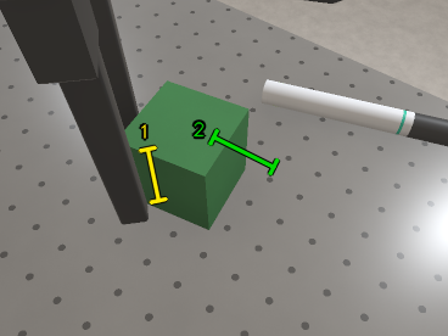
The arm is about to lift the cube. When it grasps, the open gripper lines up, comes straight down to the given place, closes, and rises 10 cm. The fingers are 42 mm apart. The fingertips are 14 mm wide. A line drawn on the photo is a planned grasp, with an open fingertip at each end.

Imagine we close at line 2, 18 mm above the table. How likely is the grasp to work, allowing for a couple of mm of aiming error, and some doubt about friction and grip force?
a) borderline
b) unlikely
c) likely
b
